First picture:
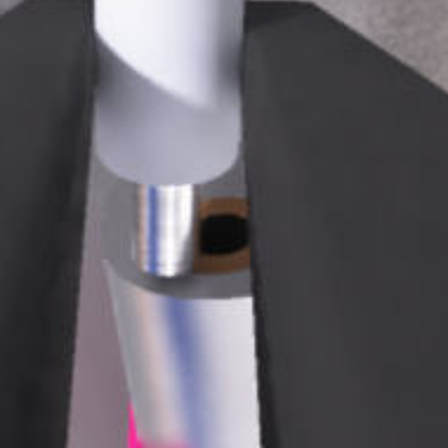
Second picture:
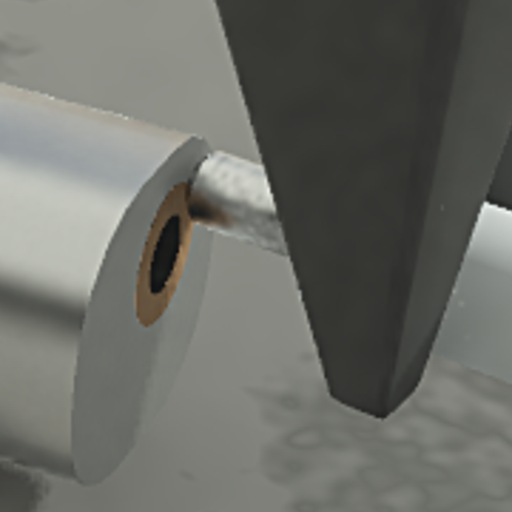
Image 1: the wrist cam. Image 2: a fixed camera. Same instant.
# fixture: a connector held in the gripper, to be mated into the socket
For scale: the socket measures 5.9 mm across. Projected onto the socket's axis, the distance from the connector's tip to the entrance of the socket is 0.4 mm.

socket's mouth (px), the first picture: [220, 234]
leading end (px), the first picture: [166, 263]
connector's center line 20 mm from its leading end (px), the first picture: [168, 44]
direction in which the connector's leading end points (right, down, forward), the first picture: [0.00, 0.90, 0.43]
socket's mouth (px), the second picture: [164, 254]
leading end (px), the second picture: [198, 183]
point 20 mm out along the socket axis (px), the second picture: [435, 331]
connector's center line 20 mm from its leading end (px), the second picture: [452, 276]
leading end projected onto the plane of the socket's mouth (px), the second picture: [192, 182]
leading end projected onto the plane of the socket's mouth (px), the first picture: [166, 267]
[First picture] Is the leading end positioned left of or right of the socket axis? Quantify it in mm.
left, 4.7 mm
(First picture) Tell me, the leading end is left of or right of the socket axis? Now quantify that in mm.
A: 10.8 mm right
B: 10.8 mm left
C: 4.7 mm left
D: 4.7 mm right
C
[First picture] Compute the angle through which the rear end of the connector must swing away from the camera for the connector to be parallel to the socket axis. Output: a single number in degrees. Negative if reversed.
1
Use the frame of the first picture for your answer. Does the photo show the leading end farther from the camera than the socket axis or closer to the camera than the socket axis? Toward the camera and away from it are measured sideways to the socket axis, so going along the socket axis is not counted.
closer
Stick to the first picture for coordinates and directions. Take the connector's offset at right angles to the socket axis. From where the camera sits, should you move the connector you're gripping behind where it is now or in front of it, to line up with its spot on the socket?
Behind
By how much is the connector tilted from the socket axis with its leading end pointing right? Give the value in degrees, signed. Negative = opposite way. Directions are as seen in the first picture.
-8
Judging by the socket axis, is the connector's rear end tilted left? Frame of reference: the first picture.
no
